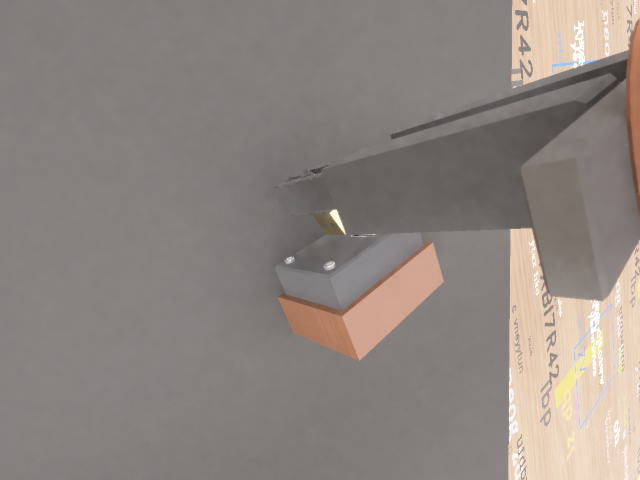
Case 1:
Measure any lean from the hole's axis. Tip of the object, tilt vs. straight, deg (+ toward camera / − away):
-10°
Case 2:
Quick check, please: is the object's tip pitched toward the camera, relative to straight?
No
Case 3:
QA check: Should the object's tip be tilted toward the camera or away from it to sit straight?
The tip should be tilted 10° toward the camera.
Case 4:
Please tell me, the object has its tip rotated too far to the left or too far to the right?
Too far to the right.
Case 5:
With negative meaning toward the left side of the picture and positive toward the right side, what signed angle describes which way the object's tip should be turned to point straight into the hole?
-13°
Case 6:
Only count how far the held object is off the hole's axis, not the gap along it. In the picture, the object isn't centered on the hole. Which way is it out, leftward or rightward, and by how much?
Leftward, 10 mm
